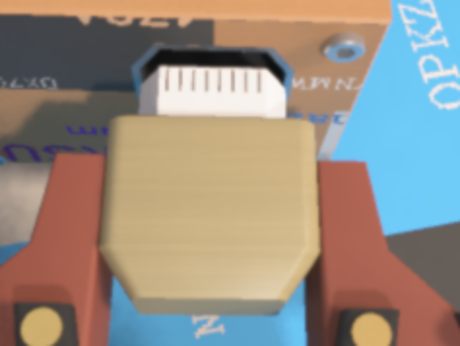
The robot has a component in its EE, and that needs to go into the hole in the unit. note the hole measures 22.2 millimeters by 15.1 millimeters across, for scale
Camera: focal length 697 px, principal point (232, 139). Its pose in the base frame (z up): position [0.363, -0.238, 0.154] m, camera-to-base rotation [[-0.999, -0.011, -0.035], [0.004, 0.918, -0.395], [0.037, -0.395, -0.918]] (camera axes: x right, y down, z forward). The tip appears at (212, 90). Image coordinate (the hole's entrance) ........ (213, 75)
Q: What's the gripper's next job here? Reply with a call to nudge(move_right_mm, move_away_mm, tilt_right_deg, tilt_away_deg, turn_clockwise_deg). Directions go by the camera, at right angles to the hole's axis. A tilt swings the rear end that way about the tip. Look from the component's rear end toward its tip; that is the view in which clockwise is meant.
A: nudge(0.0, 0.0, 0, 0, 0)

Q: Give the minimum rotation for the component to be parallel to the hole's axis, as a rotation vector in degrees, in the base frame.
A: [0, 0, 0]

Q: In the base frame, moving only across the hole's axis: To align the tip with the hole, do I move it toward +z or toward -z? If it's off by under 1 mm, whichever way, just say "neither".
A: neither

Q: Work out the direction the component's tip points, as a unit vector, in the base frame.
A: [-0.01, -1.00, 0.00]

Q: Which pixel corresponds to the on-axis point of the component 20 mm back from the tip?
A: (210, 217)

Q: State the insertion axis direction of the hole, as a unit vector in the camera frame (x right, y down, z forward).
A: [0.01, -0.92, 0.40]

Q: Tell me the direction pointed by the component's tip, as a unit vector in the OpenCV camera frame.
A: [0.01, -0.92, 0.40]

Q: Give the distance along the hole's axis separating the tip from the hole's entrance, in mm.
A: 2.6

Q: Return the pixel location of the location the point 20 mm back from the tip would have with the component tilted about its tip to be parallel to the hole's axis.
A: (209, 217)

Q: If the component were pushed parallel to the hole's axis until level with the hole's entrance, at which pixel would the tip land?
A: (213, 75)
